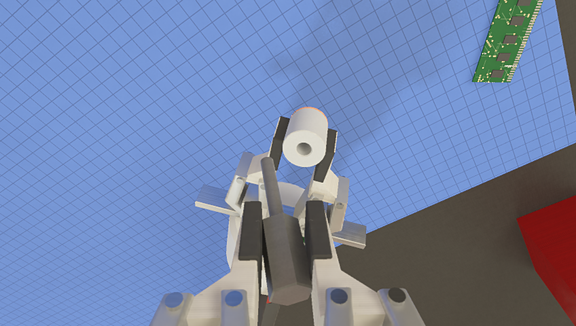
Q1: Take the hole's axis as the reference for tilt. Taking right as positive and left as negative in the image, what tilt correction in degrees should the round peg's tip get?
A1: 19.7°

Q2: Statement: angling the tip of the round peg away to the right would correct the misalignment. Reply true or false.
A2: true

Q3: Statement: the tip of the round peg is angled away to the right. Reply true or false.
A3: false

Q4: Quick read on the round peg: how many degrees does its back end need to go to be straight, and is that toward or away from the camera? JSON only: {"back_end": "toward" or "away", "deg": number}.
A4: {"back_end": "toward", "deg": 7.0}

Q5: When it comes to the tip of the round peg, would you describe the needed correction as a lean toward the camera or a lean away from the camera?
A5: Away

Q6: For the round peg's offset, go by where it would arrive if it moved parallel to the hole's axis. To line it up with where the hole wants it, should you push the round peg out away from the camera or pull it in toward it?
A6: Push out

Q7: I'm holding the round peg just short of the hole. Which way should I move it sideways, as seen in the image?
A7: Right.

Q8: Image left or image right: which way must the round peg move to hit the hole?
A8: Image right
